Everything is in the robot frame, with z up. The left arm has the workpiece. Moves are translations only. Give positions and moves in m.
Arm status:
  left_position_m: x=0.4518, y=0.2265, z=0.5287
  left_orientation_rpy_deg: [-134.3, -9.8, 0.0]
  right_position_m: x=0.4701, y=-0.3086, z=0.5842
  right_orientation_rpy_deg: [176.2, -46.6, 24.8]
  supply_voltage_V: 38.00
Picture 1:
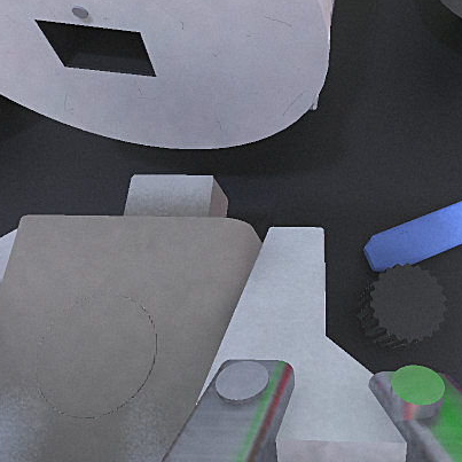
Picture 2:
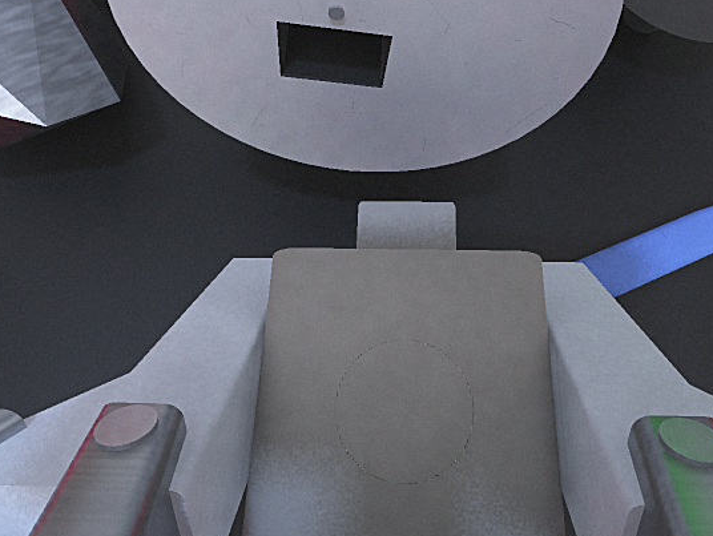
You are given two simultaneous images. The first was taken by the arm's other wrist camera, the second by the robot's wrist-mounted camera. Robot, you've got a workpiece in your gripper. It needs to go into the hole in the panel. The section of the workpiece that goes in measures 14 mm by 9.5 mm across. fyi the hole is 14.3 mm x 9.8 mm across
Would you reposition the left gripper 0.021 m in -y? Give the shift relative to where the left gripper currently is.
x=0.0000, y=-0.0210, z=0.0000
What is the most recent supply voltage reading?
38.00 V
